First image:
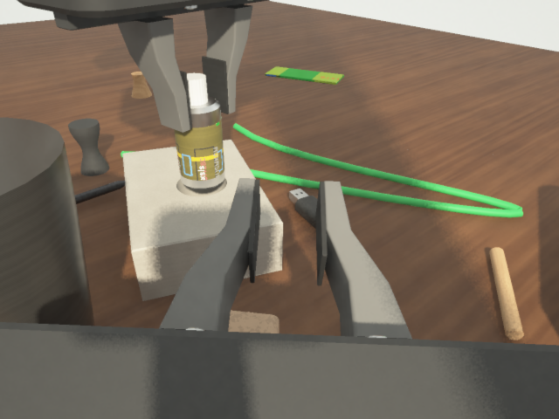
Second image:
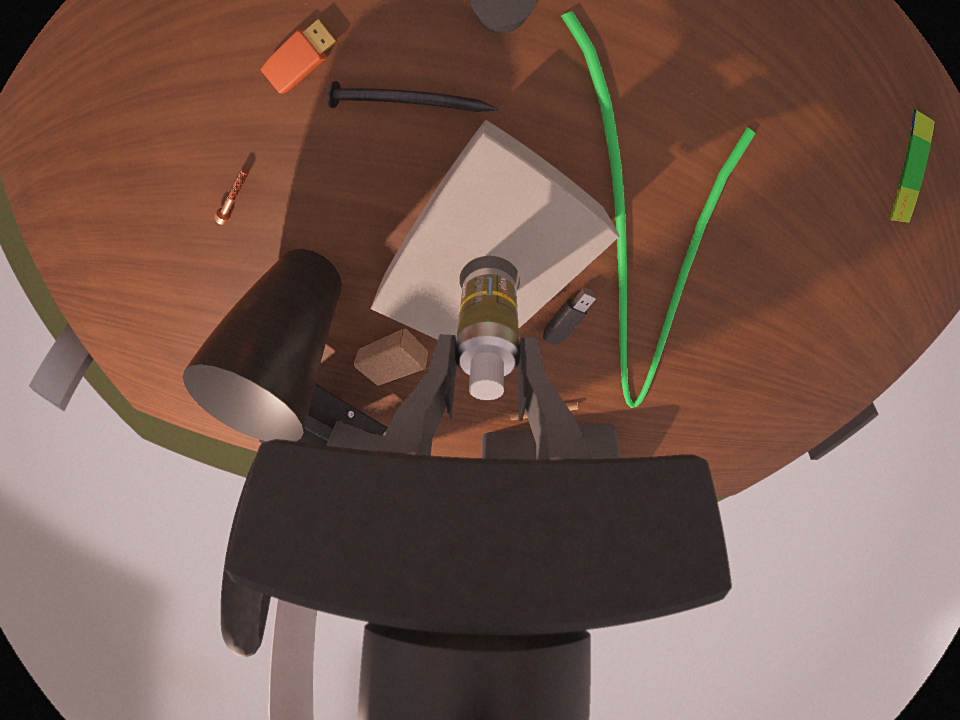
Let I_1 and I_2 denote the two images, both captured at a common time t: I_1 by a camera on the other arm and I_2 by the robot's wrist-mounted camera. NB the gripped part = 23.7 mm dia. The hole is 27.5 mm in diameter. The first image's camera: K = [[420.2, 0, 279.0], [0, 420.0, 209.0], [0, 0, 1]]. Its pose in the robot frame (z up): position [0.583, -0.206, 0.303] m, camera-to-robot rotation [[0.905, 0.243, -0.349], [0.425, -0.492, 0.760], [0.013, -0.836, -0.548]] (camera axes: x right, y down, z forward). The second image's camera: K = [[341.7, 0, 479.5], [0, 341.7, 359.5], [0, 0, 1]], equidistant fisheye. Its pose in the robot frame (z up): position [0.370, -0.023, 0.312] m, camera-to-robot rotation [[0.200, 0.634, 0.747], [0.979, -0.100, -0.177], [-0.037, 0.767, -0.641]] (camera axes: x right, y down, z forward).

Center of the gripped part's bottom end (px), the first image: (203, 180)
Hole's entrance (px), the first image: (201, 183)
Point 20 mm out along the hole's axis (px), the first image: (198, 150)
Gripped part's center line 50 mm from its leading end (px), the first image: (194, 89)
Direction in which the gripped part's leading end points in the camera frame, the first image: [-0.01, 0.84, 0.55]
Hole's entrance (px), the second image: (489, 281)
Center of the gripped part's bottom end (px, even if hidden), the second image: (489, 286)
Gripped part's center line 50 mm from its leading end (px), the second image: (486, 376)
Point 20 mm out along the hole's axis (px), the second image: (488, 310)
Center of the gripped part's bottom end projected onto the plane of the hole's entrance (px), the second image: (489, 283)
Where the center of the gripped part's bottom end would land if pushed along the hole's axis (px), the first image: (203, 184)
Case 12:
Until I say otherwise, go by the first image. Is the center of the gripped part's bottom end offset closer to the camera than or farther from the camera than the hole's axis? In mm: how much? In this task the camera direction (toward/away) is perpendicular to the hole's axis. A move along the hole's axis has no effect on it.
Closer, 1.1 mm
